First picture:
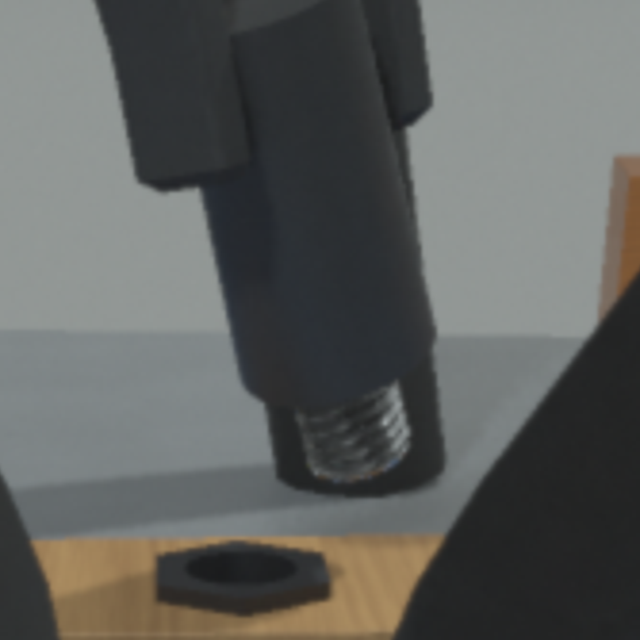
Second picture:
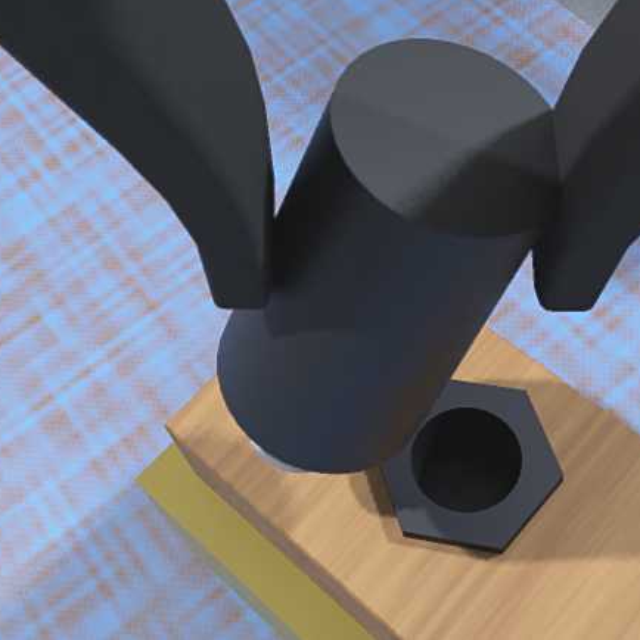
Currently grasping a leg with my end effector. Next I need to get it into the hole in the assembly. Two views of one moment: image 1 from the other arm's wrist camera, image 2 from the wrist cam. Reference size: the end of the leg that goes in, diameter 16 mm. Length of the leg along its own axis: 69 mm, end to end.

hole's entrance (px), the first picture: [240, 567]
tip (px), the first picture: [359, 453]
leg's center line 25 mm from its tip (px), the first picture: [326, 304]
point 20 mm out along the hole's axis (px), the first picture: [242, 432]
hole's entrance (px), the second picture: [466, 458]
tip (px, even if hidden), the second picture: [296, 424]
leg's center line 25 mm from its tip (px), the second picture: [339, 344]
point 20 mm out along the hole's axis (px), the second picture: [460, 405]
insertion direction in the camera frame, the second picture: [0.12, 0.53, 0.84]
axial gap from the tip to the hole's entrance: 13 mm
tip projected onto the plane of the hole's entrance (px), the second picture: [310, 457]
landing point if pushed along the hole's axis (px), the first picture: [356, 537]
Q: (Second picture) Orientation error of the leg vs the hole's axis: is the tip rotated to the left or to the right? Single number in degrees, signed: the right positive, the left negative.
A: -22.1
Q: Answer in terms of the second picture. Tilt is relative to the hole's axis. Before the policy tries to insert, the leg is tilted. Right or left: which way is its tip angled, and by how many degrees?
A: Left, 22.1 degrees
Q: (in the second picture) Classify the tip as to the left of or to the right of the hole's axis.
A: left
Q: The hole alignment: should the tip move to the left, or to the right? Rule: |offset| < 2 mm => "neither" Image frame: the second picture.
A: right
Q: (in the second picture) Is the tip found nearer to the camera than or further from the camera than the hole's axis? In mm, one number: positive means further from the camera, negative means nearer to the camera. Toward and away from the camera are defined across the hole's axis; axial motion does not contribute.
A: 7
